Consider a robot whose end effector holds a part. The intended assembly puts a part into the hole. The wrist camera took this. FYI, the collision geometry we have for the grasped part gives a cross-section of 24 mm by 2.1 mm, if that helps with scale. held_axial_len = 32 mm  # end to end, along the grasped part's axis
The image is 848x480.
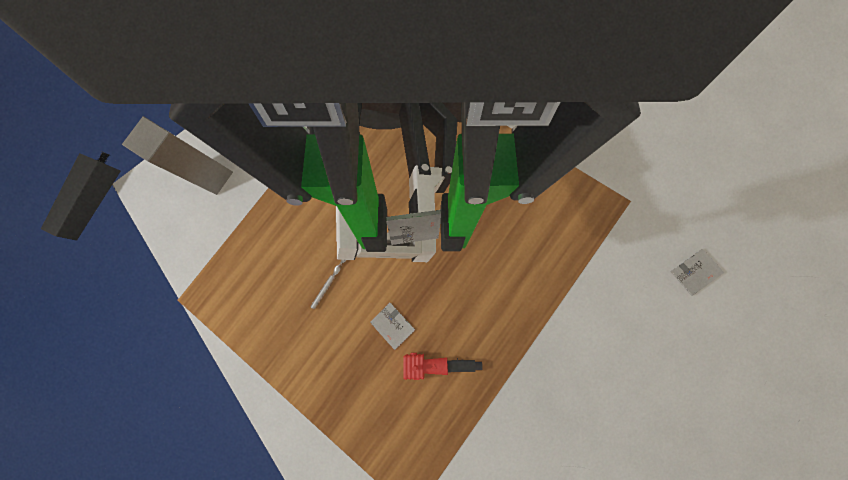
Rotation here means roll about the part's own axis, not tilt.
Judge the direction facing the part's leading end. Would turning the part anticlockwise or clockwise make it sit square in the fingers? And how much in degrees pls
anticlockwise, 8°
